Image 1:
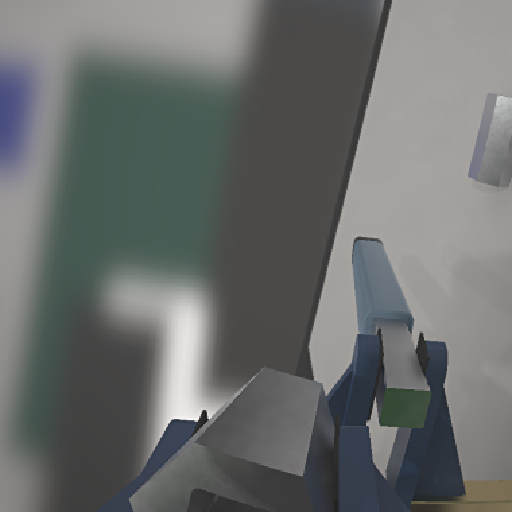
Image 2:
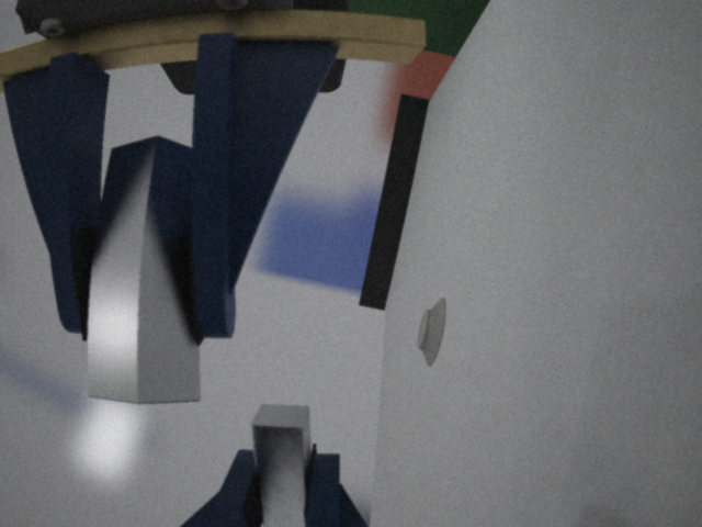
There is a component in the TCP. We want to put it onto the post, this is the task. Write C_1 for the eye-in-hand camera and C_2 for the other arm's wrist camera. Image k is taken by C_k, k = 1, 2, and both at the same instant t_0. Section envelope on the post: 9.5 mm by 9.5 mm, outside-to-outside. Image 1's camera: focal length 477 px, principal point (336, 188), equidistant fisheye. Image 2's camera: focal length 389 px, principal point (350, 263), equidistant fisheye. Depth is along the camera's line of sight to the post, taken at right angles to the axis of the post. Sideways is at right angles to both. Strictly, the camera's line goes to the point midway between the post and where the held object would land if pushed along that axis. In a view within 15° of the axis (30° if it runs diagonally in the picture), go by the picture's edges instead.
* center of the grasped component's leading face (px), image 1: (280, 421)
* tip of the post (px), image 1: (405, 408)
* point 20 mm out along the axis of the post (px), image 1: (419, 468)
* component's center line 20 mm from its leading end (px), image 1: (264, 456)
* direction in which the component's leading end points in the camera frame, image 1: [0.01, 0.19, 0.98]
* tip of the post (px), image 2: (281, 415)
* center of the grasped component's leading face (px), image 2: (147, 396)
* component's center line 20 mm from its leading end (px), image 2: (148, 290)
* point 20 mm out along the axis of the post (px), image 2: (276, 307)
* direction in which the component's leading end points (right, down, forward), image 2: [0.04, 0.97, -0.22]
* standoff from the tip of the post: 3.2 mm
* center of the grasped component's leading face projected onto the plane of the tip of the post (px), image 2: (150, 412)
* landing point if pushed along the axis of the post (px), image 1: (282, 412)

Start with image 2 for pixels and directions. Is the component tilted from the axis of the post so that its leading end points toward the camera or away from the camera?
toward

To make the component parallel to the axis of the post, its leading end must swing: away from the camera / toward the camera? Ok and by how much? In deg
away, 16°

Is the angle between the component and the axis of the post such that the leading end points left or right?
left

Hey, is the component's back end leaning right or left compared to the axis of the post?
right

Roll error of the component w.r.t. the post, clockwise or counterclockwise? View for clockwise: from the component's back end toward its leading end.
clockwise

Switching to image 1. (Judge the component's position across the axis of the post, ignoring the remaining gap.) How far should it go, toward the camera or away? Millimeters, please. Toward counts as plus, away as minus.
+0.6 mm

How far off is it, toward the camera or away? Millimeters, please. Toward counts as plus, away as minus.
-0.6 mm
